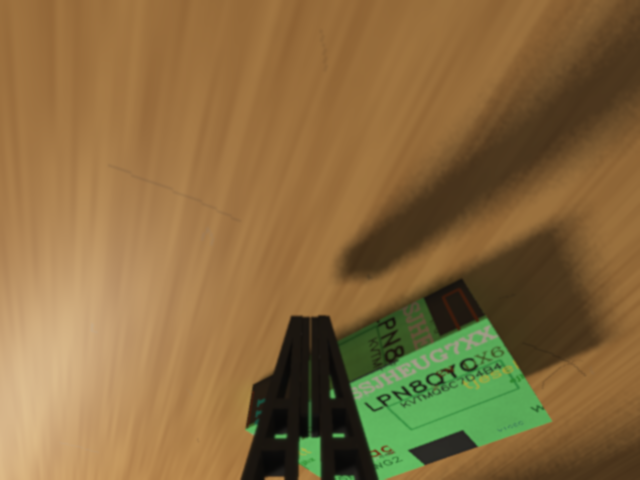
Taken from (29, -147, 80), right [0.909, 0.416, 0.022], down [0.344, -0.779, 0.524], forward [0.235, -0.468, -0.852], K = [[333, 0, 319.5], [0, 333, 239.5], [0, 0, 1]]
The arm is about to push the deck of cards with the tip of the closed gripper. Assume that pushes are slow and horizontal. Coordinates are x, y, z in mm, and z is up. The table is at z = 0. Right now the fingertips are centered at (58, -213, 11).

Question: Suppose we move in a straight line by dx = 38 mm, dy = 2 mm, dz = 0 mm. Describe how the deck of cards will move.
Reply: It slides, and turns clockwise by about 20° (seen from above).

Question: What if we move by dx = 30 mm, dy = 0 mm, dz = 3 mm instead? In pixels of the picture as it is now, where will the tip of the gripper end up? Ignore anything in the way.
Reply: (400, 361)
